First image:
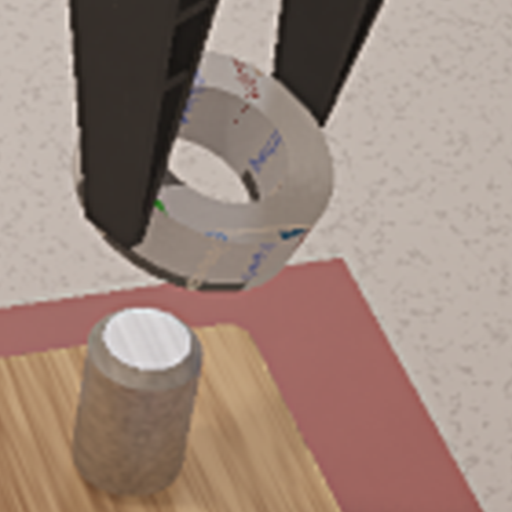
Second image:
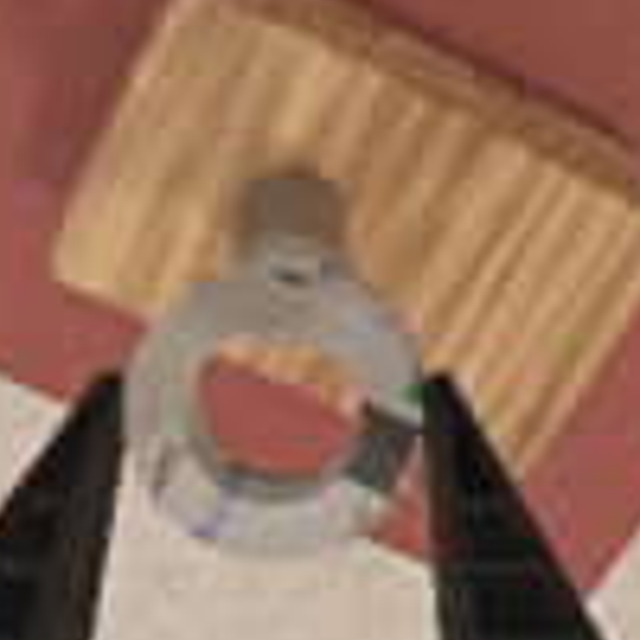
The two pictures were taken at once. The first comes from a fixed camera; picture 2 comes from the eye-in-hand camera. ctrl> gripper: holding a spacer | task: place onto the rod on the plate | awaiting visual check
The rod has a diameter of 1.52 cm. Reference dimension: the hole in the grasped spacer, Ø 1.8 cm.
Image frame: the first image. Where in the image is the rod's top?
(147, 338)

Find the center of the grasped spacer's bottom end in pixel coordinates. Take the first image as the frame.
(184, 195)

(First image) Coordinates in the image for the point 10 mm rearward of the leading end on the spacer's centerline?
(216, 147)

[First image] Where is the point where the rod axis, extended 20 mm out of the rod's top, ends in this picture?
(166, 228)

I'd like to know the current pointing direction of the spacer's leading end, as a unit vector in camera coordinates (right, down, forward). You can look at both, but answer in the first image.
[-0.26, 0.58, 0.77]

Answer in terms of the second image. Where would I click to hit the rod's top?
(287, 297)

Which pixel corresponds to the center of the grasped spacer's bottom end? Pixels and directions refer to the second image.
(283, 395)

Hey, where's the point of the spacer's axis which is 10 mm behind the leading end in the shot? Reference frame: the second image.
(271, 417)

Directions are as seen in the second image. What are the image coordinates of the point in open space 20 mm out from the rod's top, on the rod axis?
(282, 378)

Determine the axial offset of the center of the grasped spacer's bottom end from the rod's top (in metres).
0.027 m

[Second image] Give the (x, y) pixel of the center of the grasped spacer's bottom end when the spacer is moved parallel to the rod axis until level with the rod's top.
(289, 282)

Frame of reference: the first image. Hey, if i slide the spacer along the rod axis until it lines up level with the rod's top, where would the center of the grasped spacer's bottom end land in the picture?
(157, 347)

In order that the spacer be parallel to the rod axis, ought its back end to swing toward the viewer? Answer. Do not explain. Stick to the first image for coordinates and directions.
No

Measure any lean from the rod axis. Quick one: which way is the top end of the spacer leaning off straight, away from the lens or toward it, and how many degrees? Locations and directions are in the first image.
Toward the lens, 6°

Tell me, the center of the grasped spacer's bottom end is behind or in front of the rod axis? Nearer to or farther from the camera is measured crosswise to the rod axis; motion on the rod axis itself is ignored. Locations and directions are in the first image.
In front

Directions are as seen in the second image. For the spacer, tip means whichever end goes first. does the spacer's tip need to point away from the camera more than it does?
no

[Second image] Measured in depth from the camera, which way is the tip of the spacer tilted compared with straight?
Away from the camera
